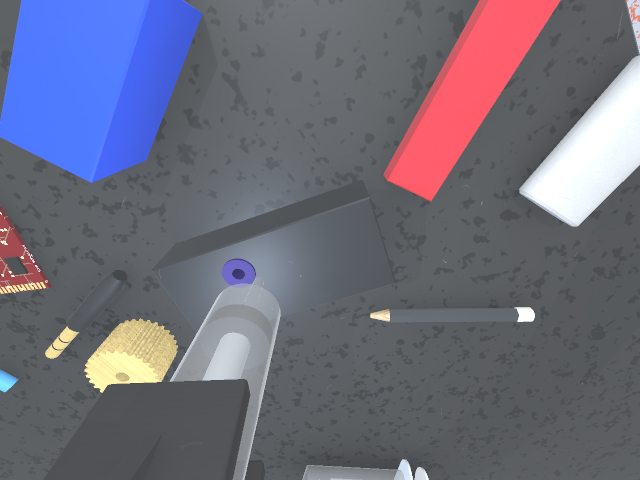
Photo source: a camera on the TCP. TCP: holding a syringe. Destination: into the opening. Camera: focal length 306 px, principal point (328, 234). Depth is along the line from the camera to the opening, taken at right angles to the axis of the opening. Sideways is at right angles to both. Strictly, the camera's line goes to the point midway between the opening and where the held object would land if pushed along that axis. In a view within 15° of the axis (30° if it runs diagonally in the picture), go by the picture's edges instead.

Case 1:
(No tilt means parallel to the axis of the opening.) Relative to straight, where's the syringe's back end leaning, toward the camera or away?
It's leaning toward the camera.
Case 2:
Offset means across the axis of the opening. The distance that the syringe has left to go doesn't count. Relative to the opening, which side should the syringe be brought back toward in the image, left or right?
Left
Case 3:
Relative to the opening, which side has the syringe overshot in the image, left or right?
Right
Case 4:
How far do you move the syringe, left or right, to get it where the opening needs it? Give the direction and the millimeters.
9 mm left
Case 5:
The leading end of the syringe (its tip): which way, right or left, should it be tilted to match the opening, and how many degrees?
Left, 2.0°
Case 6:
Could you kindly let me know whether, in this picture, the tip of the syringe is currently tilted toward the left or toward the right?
The tip is tilted toward the right.
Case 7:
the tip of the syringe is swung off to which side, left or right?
right
